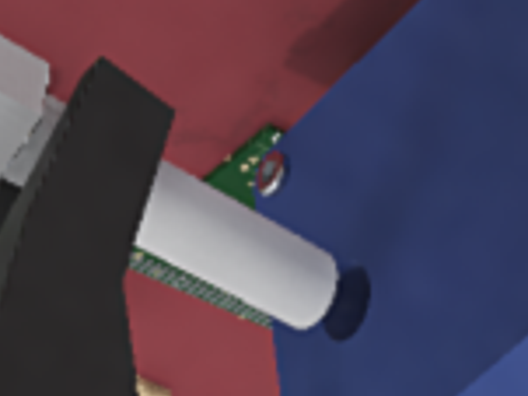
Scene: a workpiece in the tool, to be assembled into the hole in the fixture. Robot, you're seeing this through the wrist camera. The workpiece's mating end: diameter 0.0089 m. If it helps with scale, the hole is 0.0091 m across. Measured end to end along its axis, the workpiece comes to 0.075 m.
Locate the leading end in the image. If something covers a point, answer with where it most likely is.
[310, 288]
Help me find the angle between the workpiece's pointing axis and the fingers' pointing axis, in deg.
73.8°
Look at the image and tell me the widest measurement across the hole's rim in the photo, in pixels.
82 px
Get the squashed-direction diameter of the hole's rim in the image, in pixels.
46 px
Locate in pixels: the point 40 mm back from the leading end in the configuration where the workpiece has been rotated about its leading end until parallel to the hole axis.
[28, 188]
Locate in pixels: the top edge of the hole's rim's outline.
[356, 262]
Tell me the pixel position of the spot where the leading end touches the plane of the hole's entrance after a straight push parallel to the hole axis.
[345, 301]
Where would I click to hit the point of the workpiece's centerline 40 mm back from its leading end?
[53, 149]
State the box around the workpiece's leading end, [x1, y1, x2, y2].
[285, 251, 336, 327]
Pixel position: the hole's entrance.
[345, 300]
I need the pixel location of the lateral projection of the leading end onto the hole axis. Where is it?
[310, 288]
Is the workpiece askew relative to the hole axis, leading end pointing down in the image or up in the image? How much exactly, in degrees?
Down, 6.1°
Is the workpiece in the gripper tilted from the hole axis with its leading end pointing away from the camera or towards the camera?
Away
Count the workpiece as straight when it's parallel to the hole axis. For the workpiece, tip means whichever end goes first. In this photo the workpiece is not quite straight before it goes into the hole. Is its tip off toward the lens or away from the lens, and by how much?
Away from the lens, 2.0°
